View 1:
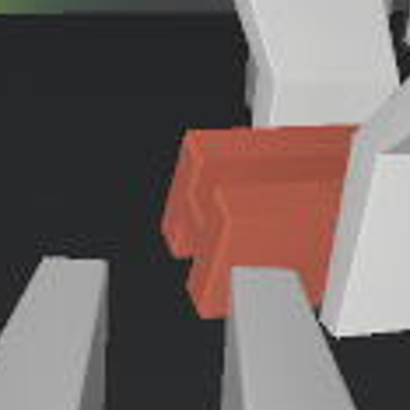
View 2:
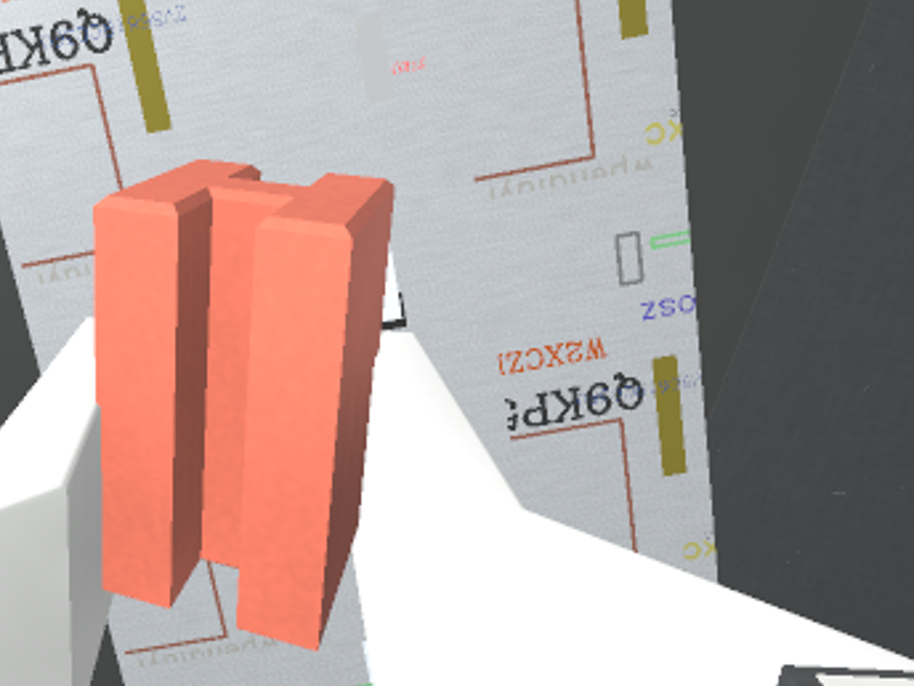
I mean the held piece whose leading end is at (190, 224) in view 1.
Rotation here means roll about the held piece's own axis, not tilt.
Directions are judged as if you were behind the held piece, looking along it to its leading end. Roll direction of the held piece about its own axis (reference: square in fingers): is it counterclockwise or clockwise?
Counterclockwise
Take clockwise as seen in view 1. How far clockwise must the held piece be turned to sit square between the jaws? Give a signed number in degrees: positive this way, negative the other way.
-17
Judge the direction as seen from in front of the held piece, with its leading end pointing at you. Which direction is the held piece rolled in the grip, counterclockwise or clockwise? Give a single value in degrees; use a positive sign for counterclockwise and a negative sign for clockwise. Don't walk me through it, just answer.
-17
